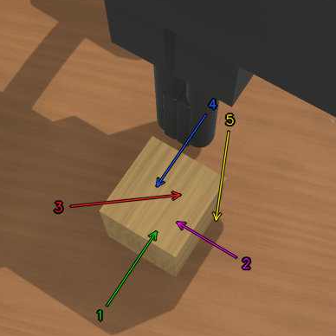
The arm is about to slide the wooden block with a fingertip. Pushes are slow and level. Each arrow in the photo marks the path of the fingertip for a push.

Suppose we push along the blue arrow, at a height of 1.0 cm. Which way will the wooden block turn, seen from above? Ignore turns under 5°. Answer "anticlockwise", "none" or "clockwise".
anticlockwise
